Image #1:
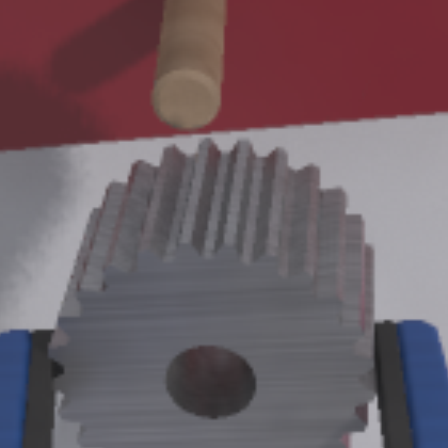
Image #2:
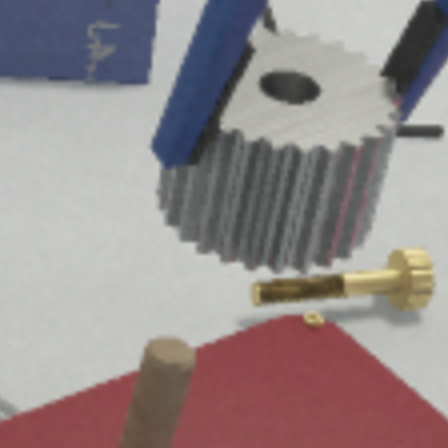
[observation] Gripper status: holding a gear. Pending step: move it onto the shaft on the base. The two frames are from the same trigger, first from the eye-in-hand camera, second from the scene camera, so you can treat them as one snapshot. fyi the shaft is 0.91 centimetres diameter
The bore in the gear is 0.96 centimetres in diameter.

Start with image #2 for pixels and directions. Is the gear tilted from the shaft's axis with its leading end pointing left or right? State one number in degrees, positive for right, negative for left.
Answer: 4

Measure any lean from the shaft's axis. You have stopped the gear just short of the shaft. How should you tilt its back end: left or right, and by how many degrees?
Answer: Right, 4°

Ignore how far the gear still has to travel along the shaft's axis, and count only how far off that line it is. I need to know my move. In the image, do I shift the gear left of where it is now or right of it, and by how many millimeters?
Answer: Left of it, 8.0 mm

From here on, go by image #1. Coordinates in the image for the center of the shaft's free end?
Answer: (185, 103)

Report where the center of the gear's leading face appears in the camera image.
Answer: (227, 268)

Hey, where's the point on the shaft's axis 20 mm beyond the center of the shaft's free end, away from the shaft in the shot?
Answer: (178, 182)

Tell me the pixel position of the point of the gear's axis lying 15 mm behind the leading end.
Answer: (216, 343)

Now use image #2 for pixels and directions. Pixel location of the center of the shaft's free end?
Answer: (171, 350)

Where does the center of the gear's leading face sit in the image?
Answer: (263, 209)

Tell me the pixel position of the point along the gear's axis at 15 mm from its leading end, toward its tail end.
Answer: (281, 127)

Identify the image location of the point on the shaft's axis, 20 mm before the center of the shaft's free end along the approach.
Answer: (198, 254)

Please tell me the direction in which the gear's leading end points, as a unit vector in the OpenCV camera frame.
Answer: [-0.05, 0.70, 0.71]

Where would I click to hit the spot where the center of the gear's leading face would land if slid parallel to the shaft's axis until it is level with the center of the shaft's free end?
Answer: (217, 359)

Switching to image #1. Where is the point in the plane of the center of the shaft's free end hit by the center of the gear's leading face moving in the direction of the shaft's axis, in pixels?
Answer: (233, 136)
